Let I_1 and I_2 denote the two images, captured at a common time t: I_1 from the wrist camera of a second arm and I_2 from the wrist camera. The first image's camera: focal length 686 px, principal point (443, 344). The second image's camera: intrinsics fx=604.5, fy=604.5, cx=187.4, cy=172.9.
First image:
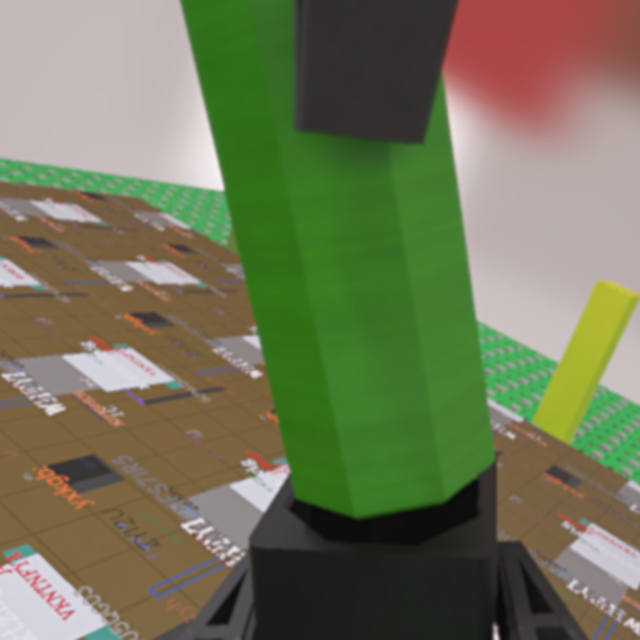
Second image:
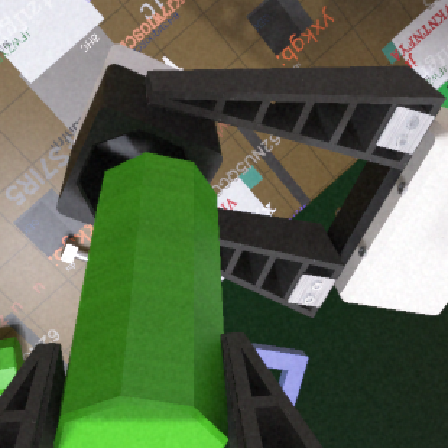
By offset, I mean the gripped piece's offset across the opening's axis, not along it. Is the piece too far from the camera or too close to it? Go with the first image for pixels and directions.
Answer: Too close to the camera, by 6.2 mm.

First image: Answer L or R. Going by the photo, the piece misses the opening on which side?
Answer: R

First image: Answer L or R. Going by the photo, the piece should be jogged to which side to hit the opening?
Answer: L

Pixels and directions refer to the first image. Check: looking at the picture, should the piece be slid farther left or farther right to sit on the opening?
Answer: Farther left

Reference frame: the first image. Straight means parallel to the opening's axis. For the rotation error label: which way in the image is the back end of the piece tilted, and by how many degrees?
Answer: Left, 9°

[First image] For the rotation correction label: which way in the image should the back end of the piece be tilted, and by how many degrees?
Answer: Right, 9°
